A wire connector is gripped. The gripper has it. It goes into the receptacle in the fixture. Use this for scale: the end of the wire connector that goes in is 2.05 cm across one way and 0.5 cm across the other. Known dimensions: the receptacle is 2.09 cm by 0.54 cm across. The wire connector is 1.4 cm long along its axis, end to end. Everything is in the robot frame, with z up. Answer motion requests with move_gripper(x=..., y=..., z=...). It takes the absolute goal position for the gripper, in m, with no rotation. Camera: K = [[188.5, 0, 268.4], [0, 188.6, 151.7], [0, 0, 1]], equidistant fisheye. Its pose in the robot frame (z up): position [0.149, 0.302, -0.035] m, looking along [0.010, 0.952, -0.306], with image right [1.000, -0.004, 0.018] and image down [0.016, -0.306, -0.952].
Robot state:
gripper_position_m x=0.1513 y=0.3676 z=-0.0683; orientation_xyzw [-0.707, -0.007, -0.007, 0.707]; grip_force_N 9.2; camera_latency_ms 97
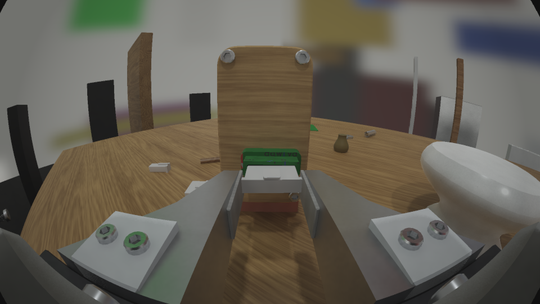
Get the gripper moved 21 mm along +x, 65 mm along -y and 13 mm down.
move_gripper(x=0.1723, y=0.3026, z=-0.0813)

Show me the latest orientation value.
[-0.707, -0.007, -0.007, 0.707]

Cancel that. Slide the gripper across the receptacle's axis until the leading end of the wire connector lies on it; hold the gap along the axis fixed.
move_gripper(x=0.1513, y=0.3676, z=-0.0683)
